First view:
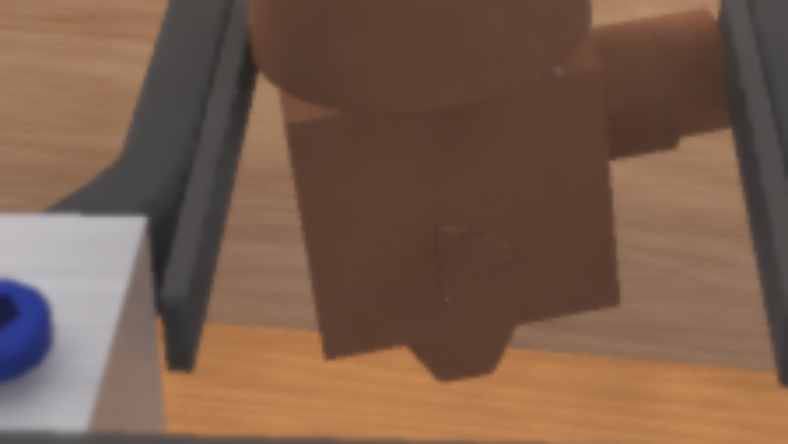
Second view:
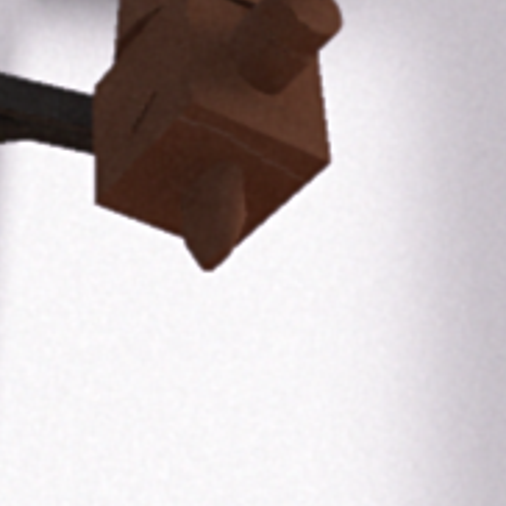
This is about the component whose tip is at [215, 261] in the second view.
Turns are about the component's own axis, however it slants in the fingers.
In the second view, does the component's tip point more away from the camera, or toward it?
Toward
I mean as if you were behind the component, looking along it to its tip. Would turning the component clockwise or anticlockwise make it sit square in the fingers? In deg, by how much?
11° clockwise
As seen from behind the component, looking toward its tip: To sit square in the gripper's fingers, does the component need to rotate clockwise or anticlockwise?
Clockwise
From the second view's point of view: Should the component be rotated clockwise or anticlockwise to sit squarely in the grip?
Anticlockwise
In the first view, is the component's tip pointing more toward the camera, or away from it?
Away
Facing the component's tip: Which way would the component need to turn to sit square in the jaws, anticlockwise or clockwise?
Anticlockwise
